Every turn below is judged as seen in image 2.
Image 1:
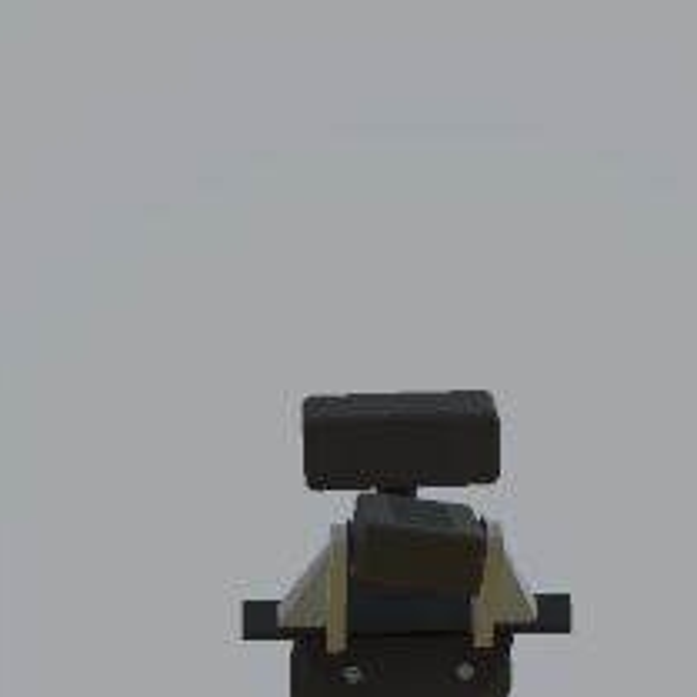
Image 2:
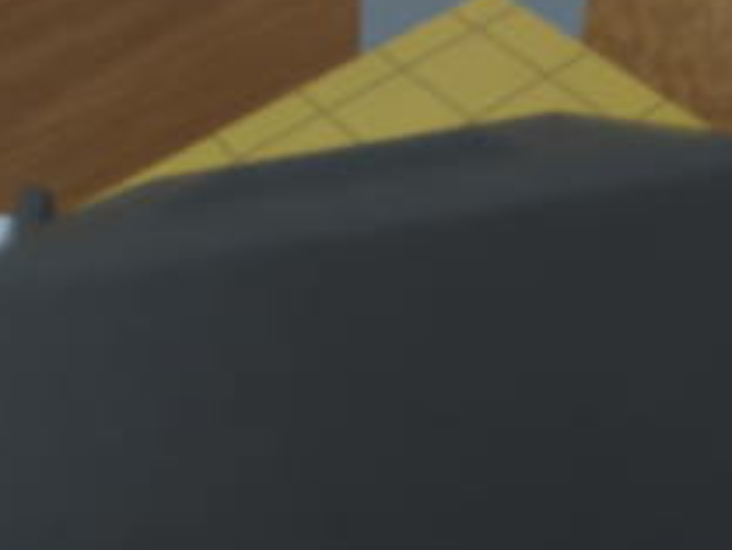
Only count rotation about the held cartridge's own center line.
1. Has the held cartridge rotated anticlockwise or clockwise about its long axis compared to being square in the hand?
anticlockwise
